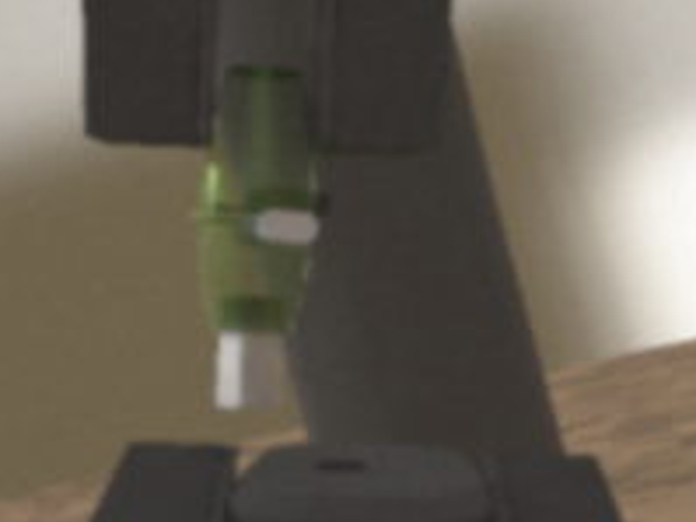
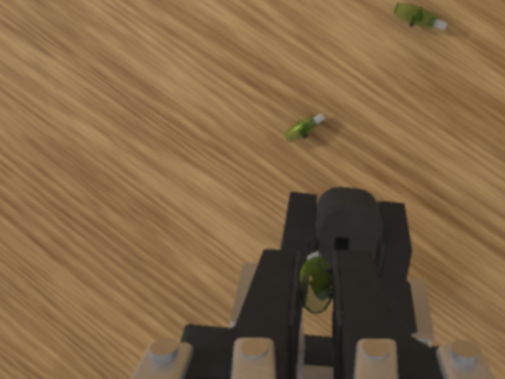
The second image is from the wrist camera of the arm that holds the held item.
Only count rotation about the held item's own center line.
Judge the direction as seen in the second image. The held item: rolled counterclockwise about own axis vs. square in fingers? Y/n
Yes
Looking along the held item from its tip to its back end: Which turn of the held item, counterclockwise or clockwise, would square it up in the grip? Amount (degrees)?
28° counterclockwise
